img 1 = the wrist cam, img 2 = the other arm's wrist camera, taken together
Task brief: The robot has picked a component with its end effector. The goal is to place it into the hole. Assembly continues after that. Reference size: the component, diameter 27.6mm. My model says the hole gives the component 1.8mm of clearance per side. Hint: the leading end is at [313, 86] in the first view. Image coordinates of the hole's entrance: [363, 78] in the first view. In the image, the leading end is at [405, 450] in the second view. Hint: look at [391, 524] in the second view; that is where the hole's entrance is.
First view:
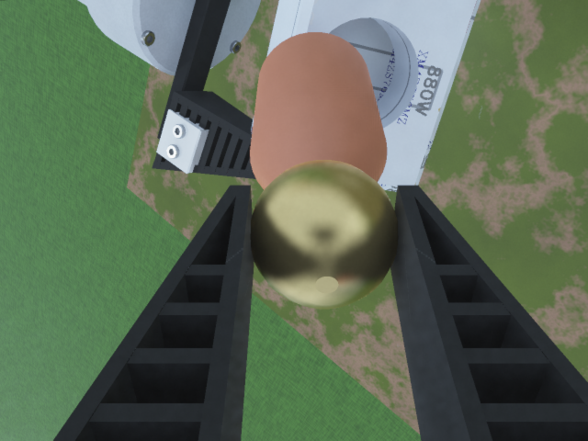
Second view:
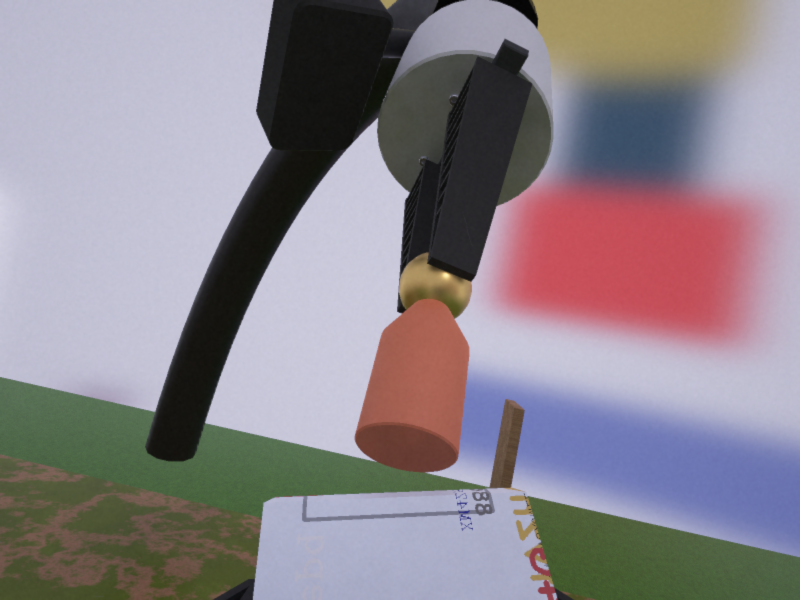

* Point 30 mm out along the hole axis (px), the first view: [402, 103]
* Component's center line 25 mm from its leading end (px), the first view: [317, 135]
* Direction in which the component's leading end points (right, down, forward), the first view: [0.00, -0.60, 0.80]
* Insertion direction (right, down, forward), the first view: [-0.18, -0.40, 0.90]
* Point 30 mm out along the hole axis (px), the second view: [383, 425]
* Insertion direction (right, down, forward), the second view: [0.09, 0.68, -0.73]
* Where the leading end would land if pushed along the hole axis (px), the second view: [410, 495]
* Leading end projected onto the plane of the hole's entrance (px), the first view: [304, 77]
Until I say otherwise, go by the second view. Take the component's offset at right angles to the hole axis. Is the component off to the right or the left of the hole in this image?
The right
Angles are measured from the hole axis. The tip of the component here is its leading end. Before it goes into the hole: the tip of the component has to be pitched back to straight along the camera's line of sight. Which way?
Toward the lens
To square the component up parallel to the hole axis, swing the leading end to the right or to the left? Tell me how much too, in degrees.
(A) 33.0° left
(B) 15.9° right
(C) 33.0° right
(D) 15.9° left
B
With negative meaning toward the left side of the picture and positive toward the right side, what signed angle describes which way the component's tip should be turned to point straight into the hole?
+15.9°
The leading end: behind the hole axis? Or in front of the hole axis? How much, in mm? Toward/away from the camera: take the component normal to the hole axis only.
In front, 15.5 mm
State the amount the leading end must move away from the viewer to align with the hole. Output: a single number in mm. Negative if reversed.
15.5
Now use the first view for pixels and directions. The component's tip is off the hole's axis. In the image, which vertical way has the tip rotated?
Up
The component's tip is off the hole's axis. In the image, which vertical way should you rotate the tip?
Down
